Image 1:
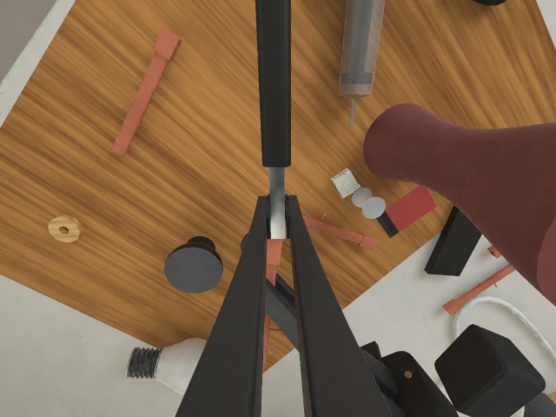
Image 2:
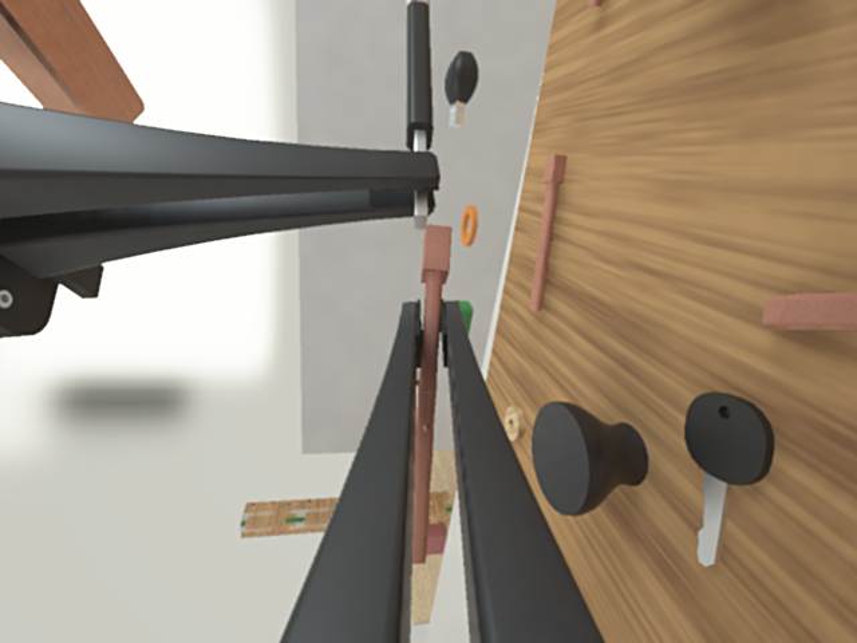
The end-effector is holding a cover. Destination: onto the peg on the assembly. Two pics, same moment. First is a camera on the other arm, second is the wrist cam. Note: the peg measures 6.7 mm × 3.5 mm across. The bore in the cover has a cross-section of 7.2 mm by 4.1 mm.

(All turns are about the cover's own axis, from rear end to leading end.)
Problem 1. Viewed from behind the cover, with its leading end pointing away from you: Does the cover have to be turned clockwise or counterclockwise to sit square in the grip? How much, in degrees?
Counterclockwise, 5°
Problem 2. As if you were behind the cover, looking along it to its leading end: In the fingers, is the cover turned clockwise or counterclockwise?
Clockwise
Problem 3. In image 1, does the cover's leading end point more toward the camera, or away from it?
Toward
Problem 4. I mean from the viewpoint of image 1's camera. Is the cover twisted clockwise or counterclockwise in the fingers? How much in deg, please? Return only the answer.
Counterclockwise, 5°
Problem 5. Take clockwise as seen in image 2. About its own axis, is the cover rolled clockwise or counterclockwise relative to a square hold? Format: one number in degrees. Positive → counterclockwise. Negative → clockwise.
-5
